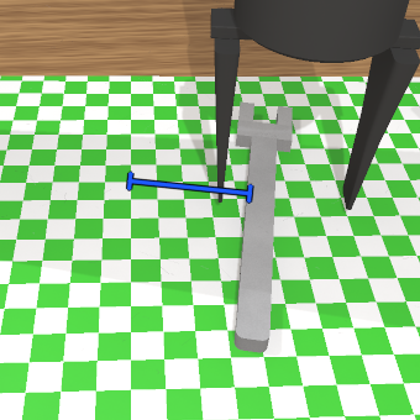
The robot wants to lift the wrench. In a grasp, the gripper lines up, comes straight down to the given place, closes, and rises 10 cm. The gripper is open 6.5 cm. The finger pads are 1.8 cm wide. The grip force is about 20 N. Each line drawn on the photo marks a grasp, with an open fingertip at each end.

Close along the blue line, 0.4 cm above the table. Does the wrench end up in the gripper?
No
